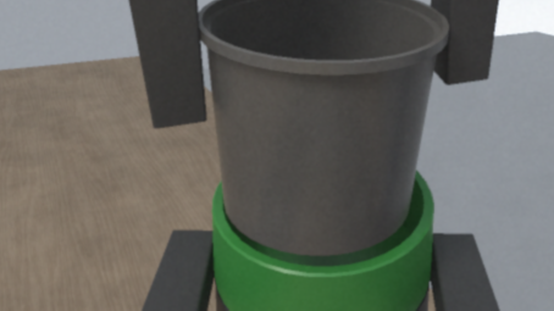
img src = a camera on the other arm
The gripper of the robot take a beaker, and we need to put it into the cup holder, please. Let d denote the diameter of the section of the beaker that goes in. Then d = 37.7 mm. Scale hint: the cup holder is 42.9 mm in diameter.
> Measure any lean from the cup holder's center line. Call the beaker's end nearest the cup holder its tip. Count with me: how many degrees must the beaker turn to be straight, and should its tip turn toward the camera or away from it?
3 degrees, away from the camera.
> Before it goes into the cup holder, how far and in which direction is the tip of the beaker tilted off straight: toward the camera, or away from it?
3° toward the camera
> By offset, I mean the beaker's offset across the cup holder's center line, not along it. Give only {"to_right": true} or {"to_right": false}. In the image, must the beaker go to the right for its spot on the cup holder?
{"to_right": true}
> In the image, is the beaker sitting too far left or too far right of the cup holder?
Left
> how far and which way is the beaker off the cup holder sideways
1.3 mm left
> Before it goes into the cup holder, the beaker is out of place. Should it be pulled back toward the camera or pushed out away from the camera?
Pushed out
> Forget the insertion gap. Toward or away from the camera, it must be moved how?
Away from the camera
